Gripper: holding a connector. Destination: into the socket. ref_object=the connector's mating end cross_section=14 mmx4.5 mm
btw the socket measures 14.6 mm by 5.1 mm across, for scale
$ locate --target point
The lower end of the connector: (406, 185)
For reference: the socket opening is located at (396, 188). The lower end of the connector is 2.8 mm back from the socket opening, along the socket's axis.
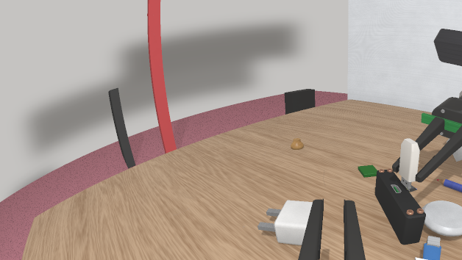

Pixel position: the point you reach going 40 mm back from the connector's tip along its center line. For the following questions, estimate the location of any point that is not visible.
(410, 146)
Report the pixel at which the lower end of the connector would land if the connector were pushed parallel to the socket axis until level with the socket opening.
(405, 188)
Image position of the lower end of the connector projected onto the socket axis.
(396, 186)
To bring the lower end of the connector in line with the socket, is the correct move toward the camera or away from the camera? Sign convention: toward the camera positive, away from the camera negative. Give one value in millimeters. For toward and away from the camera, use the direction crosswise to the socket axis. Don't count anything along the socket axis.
4.0
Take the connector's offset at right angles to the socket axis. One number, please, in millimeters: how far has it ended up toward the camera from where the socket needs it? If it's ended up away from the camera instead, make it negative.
-4.0 mm
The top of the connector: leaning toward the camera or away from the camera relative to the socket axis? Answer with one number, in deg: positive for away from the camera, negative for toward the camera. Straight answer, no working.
-1
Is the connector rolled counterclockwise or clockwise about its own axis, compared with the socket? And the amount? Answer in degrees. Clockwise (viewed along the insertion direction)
Unclear from this view: somewhere between 3° clockwise and 30° counterclockwise. A closer look or another angle would help.
